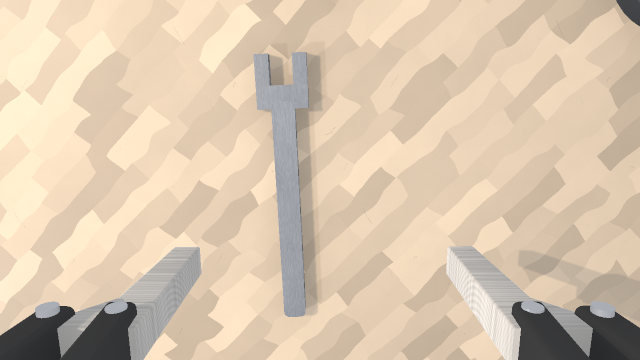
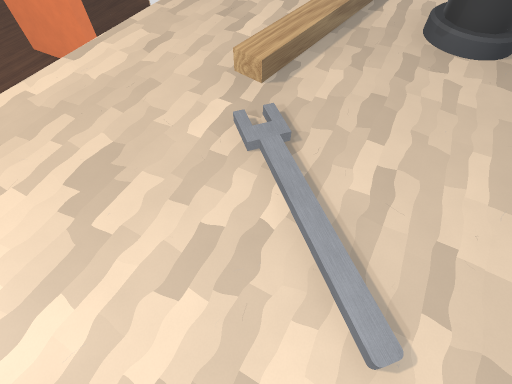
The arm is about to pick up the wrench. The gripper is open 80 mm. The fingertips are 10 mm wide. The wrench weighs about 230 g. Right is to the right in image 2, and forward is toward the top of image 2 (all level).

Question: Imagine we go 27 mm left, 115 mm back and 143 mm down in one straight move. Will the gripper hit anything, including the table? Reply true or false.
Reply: false
